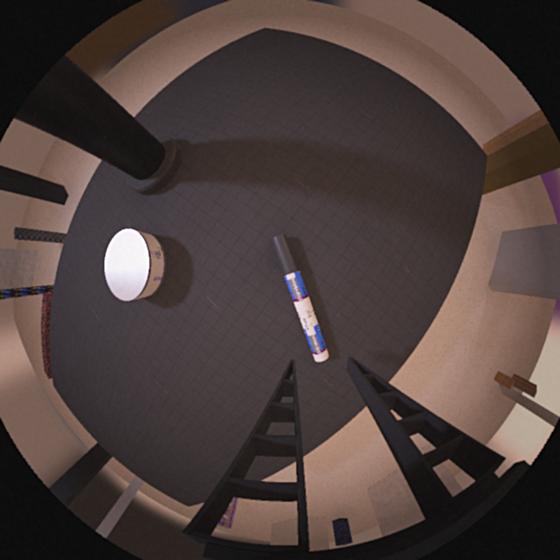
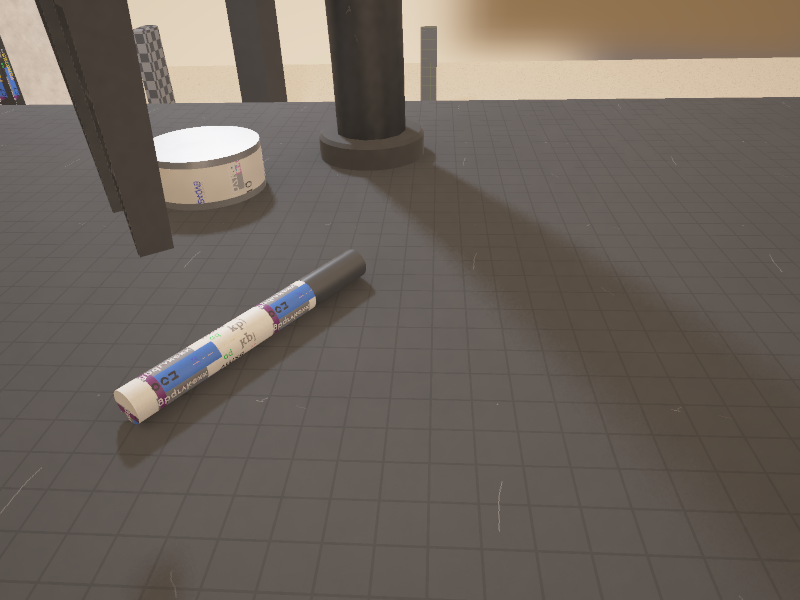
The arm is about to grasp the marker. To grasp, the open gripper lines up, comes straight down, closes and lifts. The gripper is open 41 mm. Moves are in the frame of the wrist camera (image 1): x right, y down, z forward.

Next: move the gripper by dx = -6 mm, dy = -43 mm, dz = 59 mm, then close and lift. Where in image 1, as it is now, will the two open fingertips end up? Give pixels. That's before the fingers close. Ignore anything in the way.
(284, 301) and (324, 301)

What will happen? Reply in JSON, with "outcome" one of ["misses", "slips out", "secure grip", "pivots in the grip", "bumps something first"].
{"outcome": "slips out"}
